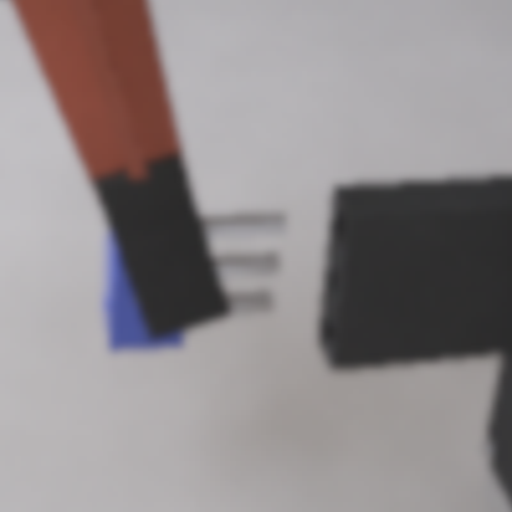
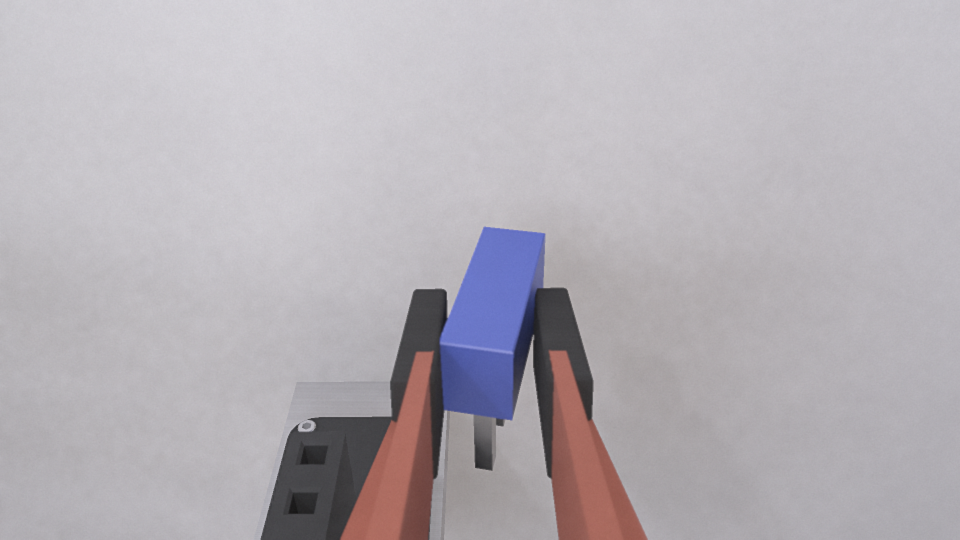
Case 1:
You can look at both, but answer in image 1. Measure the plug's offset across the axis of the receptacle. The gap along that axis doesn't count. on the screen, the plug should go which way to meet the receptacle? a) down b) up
a
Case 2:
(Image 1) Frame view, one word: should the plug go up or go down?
down
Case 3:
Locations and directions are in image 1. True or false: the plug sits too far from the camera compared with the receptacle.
True
